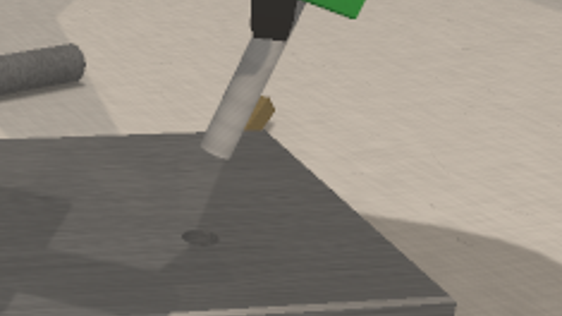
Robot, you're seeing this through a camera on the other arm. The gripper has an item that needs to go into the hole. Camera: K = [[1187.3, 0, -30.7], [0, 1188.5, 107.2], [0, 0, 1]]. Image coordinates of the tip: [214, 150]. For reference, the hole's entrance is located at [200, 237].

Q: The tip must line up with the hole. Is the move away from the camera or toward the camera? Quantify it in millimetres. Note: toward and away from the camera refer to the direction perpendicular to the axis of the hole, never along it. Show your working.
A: Tip at [214, 150], hole at [200, 237]
Gap along the axis ≈ 18.3 mm
Pushed straight in, it lands at [204, 251]
Its miss has a component of 13.4 px toward the camera
Scale that way ≈ 2.51 px/mm
Offset = 13.4 / 2.51 = 5.3 mm
So: away, 5.3 mm
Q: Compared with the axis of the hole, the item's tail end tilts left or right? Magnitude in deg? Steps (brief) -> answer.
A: Tip at [214, 150]
20 mm back along its center line: [268, 40]
If it were straight, that would be at [226, 32]
The difference has a component of 42.9 px right
At about 6.48 px/mm, that's 42.9 / 6.48 = 6.6 mm
Its tail end leans asin(6.6 / 20) = 19° that way, so its tip points left
So: right, 19 degrees
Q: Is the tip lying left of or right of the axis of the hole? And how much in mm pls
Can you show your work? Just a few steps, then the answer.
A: Tip at [214, 150], hole at [200, 237]
Gap along the axis ≈ 18.3 mm
Pushed straight in, it lands at [204, 251]
Its miss has a component of 5.8 px right
Scale that way ≈ 5.98 px/mm
Offset = 5.8 / 5.98 = 1.0 mm
So: right, 1.0 mm
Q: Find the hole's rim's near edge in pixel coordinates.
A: [199, 245]
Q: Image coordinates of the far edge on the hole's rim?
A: [201, 230]
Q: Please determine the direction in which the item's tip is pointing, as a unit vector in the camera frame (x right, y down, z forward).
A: [-0.36, 0.88, 0.30]
